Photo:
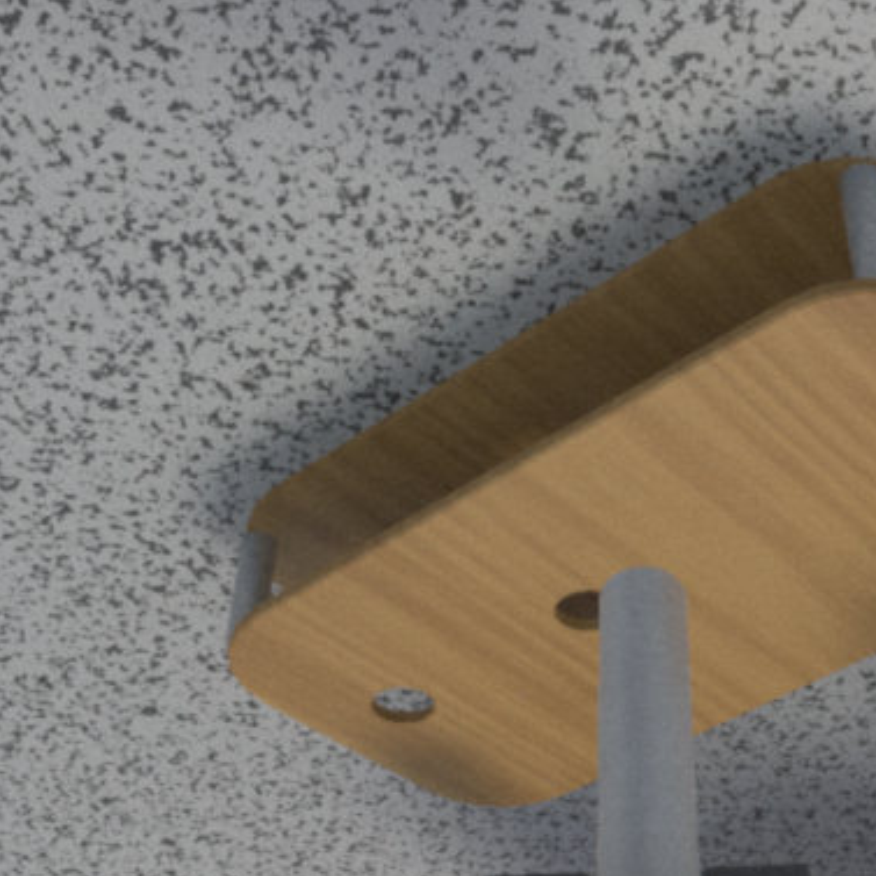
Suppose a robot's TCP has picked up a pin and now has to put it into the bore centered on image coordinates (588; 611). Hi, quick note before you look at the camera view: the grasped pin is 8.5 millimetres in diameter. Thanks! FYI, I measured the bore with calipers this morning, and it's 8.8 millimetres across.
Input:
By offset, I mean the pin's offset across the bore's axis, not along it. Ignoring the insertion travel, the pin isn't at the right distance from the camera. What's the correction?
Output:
Move it farther from the camera.
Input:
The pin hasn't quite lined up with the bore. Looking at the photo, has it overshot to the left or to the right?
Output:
It has overshot to the right.
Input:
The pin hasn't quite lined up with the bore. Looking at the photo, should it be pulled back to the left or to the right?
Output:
It should be pulled back to the left.
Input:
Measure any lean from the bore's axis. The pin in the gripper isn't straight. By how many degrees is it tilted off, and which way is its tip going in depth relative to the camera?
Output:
10°, tip away from the camera
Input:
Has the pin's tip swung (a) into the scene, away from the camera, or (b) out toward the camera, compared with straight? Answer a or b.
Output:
a
